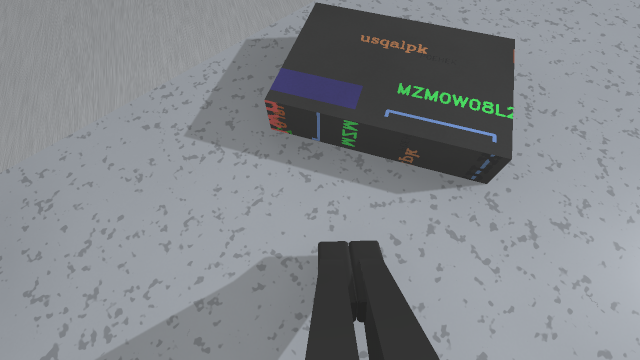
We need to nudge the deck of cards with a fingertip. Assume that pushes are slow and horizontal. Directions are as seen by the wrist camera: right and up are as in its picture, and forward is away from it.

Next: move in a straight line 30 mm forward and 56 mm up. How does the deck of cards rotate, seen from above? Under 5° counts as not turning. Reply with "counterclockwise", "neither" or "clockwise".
clockwise

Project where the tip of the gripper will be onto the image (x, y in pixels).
(342, 113)

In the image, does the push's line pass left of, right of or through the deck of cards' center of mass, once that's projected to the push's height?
Left of it
